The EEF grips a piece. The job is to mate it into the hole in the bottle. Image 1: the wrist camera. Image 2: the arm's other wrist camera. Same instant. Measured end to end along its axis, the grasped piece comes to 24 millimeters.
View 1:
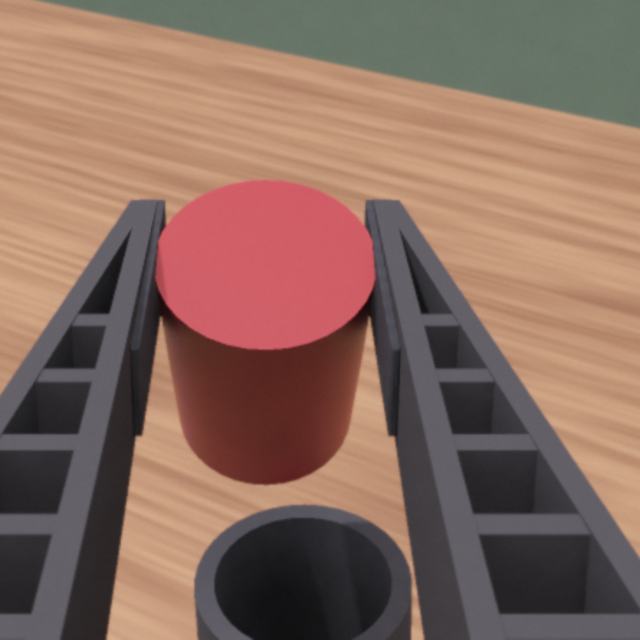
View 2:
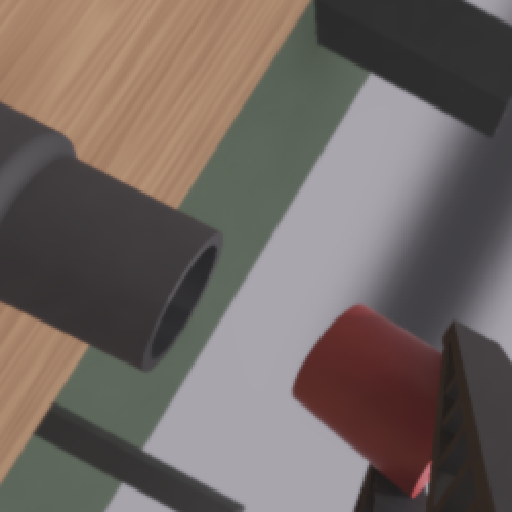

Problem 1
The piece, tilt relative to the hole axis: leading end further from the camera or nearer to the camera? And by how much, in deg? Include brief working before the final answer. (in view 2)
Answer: If it were straight, the piece would be seen about 90° from end-on
It's seen about 74° from end-on
Its rear end leans 90 - 74 = 16° nearer to the camera, so its leading end points further from the camera
Answer: 16° further
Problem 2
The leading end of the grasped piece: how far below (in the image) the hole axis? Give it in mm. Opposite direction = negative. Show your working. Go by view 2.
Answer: Leading end at (329, 351), hole at (184, 301)
Gap along the axis ≈ 23.5 mm
Pushed straight in, it lands at (193, 283)
Its miss has a component of 20.7 px toward the top of the picture
Scale that way ≈ 6.51 px/mm
Offset = 20.7 / 6.51 = 3.2 mm
Answer: -3.2
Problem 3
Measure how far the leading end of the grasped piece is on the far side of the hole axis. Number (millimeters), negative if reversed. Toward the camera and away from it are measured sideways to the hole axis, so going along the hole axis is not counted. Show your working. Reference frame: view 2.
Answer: View 2: leading end at (329, 351), hole at (184, 301)
View 1: leading end at (265, 408), hole at (302, 579)
Let g be the gap along the axis, d the offset away from view 2's camera, and s the offset downward in view 2
s ≈ -3.2 mm
In view 2 it looks 22.9 mm out along the axis: 0.98 g + 0.18 d = 22.9
In view 1 it looks 16.9 mm out along the axis: 0.72 g + 0.64 d - 0.28 s = 16.9
Solving: g = 23.7 mm, d = -1.6 mm
Answer: -1.6
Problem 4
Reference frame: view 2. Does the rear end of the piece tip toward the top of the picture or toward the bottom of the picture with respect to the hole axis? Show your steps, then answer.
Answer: Leading end at (329, 351)
10 mm back along its center line: (380, 388)
If it were straight, that would be at (386, 380)
The difference has a component of 10.0 px toward the bottom of the picture
At about 6.45 px/mm, that's 10.0 / 6.45 = 1.6 mm
Its rear end leans asin(1.6 / 10) = 9° that way, so its leading end points toward the top of the picture
Answer: Down
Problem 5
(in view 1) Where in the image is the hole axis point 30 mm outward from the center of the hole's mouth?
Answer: (296, 356)
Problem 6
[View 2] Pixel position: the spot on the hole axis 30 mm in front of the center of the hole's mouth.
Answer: (357, 388)
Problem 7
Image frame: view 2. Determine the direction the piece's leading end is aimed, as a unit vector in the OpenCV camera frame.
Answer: [-0.81, -0.55, 0.20]
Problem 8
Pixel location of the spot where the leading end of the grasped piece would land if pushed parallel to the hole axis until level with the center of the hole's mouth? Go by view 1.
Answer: (272, 579)
